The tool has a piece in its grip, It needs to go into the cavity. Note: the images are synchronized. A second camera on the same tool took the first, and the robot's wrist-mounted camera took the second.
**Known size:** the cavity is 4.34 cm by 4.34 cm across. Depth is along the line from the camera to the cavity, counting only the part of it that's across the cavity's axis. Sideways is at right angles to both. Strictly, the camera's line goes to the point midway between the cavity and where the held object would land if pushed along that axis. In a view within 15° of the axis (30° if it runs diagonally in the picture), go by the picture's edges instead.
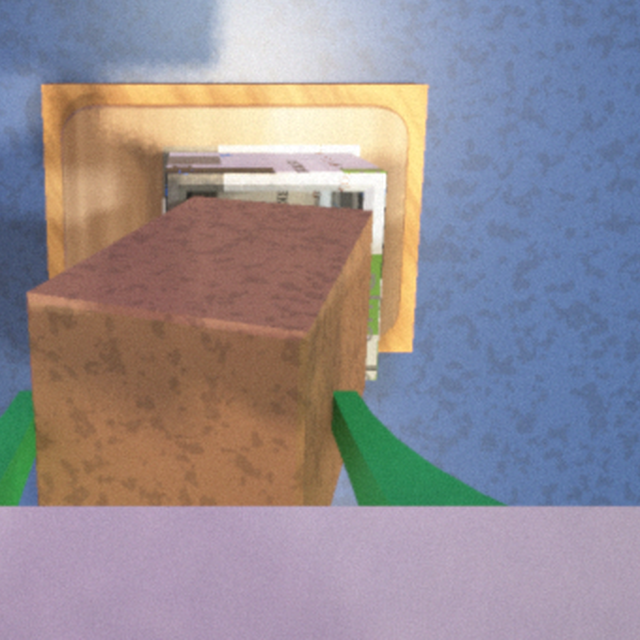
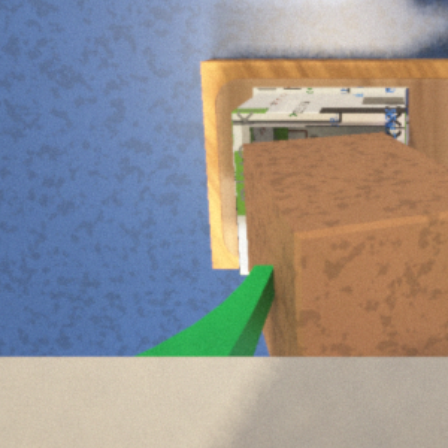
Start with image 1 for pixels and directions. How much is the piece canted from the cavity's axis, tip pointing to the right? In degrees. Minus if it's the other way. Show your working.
Tip at [278, 288]
50 mm back along its center line: [208, 382]
If it were straight, that would be at [317, 384]
The difference has a component of 101.7 px to the left
At about 5.93 px/mm, that's 101.7 / 5.93 = 17.2 mm
Its tail end leans asin(17.2 / 50) = 20° that way, so its tip points to the right
=> 20
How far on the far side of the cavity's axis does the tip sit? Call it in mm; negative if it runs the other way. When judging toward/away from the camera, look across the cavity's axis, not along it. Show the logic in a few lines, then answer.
Image 1: tip at [278, 288], cavity at [274, 279]
Image 2: tip at [316, 205], cavity at [320, 195]
Let g be the gap along the axis, d the offset away from image 1's camera, and s the offset to the right in image 1
s ≈ 0.2 mm
In image 1 it looks 2.4 mm out along the axis: 0.32 g + 0.95 d = 2.4
In image 2 it looks 3.0 mm out along the axis: 0.35 g - 0.7 d + 0.62 s = 3.0
Solving: g = 7.9 mm, d = -0.1 mm
=> -0.1
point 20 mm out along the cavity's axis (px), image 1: [285, 307]
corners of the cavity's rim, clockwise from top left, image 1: [186, 192], [366, 192], [358, 362], [186, 362]
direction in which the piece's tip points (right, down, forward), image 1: [0.36, -0.19, 0.91]
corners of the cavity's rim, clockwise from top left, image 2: [247, 128], [389, 128], [389, 260], [254, 260]
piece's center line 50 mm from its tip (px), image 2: [372, 276]
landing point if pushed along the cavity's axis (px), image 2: [319, 196]
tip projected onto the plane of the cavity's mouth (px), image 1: [274, 278]
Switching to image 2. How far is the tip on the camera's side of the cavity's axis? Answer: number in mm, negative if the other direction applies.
-0.3
